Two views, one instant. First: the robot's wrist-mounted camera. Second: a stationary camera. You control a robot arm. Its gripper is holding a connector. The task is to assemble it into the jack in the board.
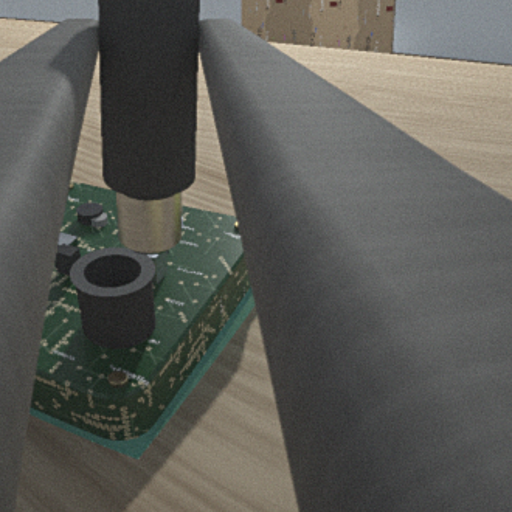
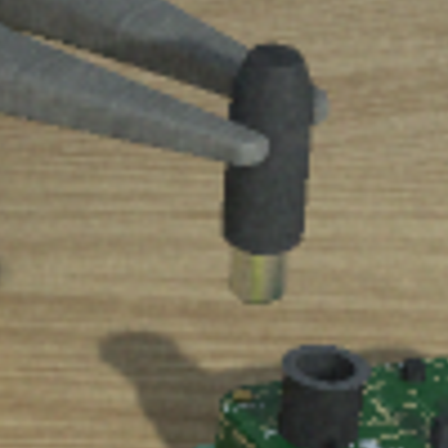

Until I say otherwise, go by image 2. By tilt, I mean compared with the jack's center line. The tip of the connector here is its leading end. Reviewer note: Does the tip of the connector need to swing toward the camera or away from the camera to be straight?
The tip needs to swing 2° toward the camera.
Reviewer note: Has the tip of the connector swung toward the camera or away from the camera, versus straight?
The tip has swung 2° away from the camera.
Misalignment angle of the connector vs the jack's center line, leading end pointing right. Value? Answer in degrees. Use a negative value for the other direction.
2
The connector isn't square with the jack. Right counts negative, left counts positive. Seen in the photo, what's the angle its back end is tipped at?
2°
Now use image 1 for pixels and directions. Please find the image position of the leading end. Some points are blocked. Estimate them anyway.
(149,242)
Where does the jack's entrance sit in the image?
(112,270)
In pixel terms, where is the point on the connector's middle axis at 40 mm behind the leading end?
(148,29)
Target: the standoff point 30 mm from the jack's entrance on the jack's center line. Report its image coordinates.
(98,141)
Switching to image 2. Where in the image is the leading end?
(257,294)
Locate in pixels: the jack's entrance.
(326,366)
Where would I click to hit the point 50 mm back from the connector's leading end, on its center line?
(274,68)
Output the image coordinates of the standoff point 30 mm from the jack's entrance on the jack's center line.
(344,233)
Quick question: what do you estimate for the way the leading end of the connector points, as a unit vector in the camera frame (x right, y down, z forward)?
[-0.03, 0.87, 0.50]
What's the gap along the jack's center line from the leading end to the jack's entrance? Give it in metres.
0.0148 m
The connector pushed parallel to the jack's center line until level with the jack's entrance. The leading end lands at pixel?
(249,359)
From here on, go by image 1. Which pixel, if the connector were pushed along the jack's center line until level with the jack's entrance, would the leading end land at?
(155,305)
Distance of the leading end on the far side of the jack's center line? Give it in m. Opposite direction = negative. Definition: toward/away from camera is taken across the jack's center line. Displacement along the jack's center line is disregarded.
-0.0132
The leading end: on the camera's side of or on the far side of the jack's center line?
Camera's side
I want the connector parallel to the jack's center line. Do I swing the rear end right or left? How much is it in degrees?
Left, 3°
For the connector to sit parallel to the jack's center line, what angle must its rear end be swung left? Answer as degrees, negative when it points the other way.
3
